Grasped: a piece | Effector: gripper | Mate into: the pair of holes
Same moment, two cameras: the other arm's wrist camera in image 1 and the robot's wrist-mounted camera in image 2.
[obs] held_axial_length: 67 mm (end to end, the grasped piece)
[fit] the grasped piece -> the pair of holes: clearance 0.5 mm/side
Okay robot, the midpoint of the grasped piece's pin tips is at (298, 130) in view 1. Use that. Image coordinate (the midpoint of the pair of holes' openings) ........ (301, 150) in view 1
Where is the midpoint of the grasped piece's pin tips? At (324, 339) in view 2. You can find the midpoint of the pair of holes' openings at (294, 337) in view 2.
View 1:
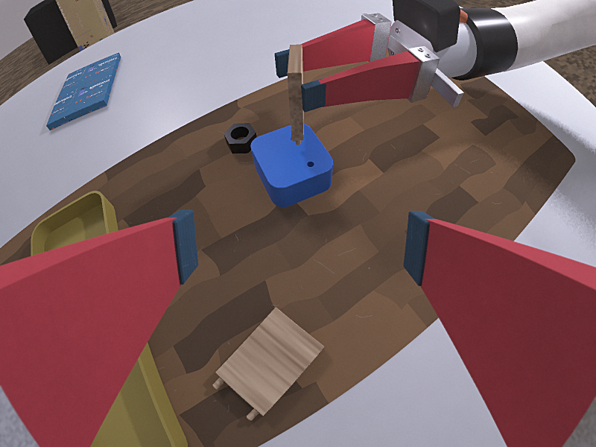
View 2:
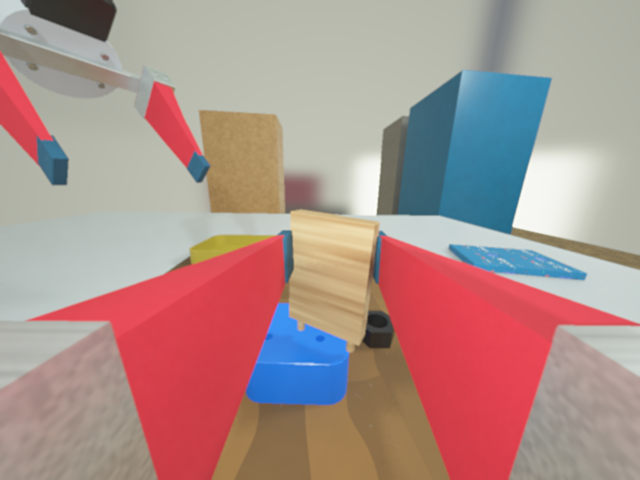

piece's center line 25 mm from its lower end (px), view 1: (297, 106)
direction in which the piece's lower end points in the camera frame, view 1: [0.03, 0.51, 0.86]
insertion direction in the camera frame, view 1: [0.03, 0.48, 0.88]
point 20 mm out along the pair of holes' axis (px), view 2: (293, 306)
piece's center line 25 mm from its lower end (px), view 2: (327, 298)
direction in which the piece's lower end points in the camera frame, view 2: [-0.07, 0.96, 0.28]
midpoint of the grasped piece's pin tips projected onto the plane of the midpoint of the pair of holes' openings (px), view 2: (324, 345)
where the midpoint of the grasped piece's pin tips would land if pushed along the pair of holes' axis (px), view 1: (298, 134)

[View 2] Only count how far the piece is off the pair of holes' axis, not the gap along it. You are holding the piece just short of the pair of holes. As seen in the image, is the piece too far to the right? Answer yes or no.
Yes

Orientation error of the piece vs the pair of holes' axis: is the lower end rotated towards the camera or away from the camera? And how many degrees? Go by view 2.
1° away

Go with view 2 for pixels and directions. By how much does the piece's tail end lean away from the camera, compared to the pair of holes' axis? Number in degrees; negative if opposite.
-1

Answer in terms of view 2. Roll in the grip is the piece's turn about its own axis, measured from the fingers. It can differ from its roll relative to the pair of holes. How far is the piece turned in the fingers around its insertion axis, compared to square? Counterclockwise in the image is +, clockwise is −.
-26°

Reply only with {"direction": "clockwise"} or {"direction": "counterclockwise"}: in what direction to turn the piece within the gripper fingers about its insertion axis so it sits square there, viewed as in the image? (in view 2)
{"direction": "counterclockwise"}

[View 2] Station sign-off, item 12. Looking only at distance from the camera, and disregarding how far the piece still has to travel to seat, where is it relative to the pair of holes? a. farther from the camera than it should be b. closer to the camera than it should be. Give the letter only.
b

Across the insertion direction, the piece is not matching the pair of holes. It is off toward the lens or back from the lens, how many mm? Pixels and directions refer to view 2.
Toward the lens, 7.1 mm.

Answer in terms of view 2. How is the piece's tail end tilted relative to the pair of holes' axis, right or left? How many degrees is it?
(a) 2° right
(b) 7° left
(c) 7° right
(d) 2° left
a

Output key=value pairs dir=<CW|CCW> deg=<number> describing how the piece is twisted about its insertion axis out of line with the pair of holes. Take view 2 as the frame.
dir=CW deg=26

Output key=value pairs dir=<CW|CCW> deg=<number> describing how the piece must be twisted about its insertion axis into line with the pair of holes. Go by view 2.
dir=CCW deg=26
